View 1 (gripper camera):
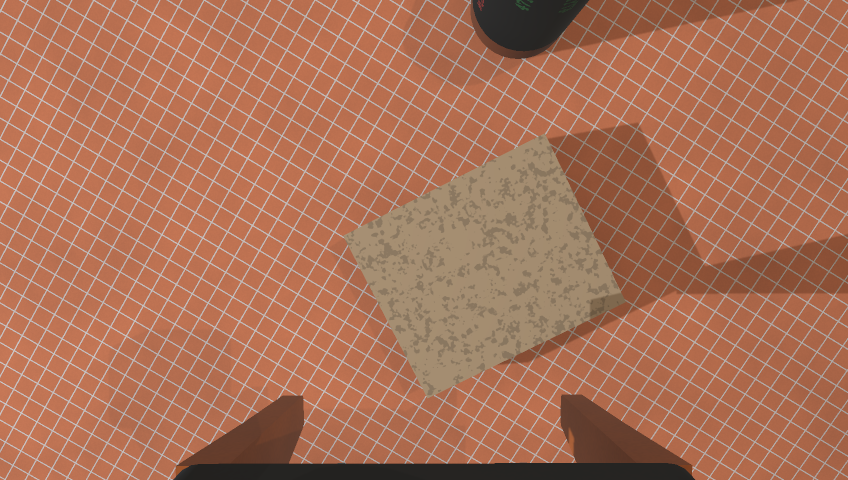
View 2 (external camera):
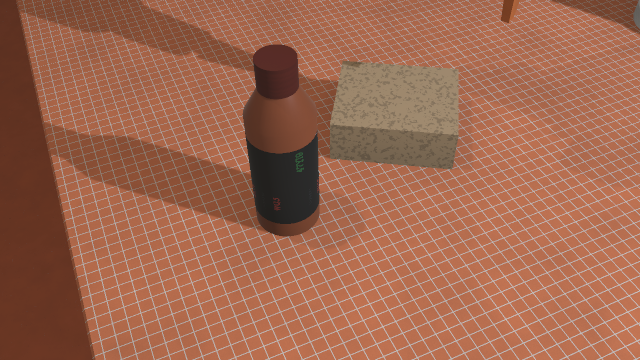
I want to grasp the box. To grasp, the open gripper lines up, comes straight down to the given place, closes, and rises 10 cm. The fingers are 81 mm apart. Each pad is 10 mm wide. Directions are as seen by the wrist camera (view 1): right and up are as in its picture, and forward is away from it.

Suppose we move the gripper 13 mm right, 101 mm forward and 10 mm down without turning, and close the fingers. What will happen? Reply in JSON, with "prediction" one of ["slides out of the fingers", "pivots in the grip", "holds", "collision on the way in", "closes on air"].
{"prediction": "slides out of the fingers"}
